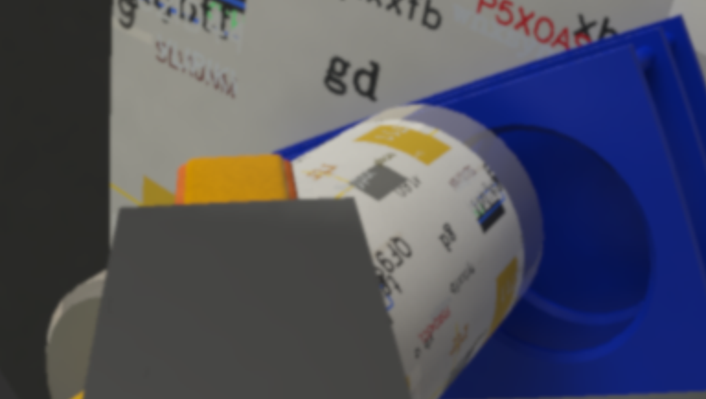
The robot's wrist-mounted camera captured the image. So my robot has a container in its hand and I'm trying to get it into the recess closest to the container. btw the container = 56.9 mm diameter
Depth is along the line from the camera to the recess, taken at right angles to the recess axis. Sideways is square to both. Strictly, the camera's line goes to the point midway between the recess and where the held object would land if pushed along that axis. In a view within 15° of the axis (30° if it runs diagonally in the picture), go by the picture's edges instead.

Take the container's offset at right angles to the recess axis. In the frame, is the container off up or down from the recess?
up

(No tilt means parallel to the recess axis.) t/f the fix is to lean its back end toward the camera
false

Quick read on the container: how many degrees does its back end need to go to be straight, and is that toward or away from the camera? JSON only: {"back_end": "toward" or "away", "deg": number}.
{"back_end": "away", "deg": 6}

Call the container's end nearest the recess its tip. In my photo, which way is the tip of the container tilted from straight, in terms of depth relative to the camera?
Away from the camera

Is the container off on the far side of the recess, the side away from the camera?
Yes

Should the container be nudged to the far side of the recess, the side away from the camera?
No

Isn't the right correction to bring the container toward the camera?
Yes
